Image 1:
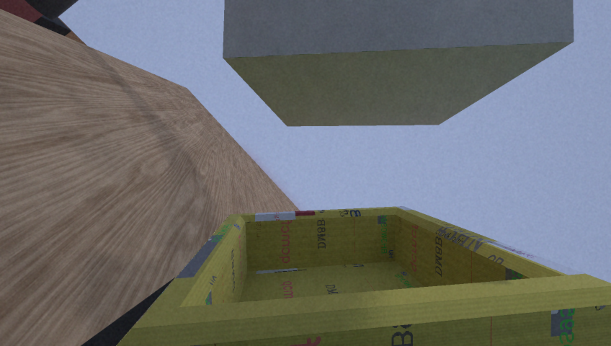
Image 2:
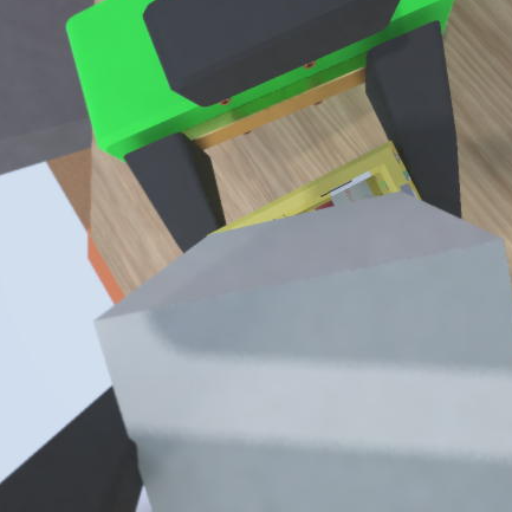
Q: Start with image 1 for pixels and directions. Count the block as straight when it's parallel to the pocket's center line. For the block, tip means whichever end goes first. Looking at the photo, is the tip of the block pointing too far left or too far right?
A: It's pointing too far left.
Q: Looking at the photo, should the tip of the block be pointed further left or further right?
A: It should be pointed further right.
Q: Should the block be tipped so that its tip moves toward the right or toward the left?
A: Its tip should move toward the right.
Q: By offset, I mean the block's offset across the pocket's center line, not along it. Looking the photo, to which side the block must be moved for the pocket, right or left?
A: Left
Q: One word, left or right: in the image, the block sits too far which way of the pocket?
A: right
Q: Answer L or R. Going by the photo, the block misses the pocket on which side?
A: R
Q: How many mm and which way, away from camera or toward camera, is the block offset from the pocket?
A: 1.1 mm toward the camera.
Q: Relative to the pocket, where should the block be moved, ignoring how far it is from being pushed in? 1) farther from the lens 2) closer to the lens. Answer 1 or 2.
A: 1
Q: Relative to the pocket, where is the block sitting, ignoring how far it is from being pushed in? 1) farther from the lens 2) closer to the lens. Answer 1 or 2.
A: 2
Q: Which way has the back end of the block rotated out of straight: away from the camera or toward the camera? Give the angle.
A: Away from the camera, 6°
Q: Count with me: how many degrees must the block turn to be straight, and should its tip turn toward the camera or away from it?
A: 6 degrees, away from the camera.
